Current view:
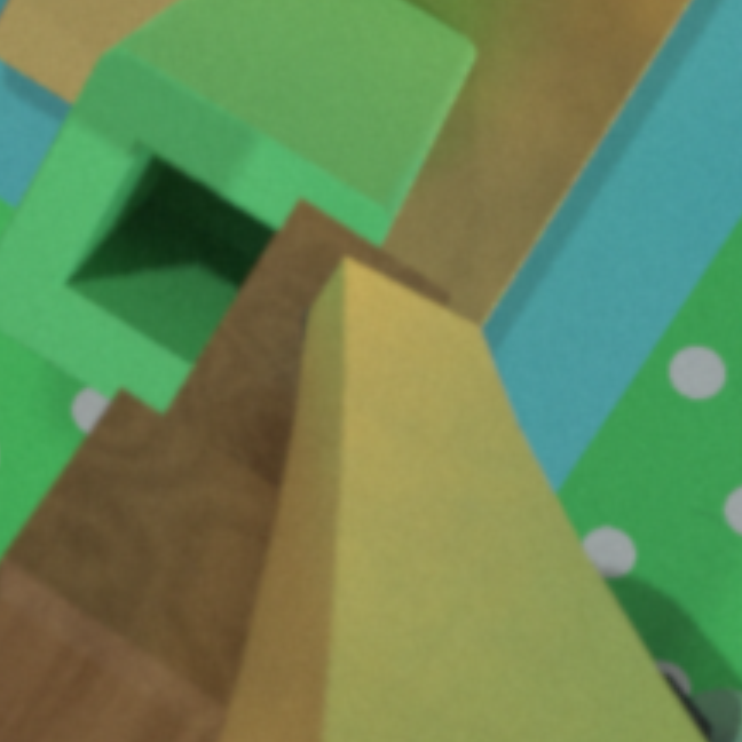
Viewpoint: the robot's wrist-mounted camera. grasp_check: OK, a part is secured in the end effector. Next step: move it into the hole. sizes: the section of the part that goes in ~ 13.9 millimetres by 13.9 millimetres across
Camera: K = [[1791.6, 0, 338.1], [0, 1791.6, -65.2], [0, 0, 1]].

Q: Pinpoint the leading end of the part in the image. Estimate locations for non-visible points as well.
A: (332, 310)
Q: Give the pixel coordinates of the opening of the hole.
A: (172, 264)
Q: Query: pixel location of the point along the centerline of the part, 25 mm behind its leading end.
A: (264, 452)
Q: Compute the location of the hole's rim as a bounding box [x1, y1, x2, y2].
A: [60, 148, 287, 378]
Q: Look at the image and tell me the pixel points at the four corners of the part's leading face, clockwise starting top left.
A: (305, 206), (438, 292), (357, 412), (228, 328)
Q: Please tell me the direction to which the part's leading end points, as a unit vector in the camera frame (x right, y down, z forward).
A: [0.17, -0.17, 0.97]
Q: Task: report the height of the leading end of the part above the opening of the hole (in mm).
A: 12.9 mm
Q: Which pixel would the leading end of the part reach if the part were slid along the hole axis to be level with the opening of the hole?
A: (360, 256)
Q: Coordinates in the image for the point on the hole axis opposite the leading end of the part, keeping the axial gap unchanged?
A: (128, 318)
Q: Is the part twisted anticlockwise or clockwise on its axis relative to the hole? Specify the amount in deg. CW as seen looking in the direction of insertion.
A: clockwise, 2 deg
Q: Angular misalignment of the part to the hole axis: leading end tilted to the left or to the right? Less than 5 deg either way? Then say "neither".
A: neither
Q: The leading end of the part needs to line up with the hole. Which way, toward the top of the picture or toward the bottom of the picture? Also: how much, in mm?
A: down, 1.9 mm
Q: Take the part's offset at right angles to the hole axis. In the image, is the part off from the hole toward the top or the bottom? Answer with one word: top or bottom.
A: top
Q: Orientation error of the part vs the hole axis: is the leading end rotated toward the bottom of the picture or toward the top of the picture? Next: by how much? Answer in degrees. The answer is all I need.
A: up, 1 deg
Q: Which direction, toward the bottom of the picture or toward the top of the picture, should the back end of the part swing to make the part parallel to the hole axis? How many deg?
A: up, 1 deg
